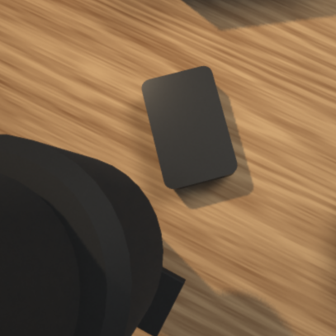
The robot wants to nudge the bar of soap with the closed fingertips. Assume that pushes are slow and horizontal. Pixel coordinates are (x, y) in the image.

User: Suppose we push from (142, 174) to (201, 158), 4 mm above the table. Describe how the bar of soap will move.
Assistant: It slides, and turns counterclockwise by about 35° (seen from above).
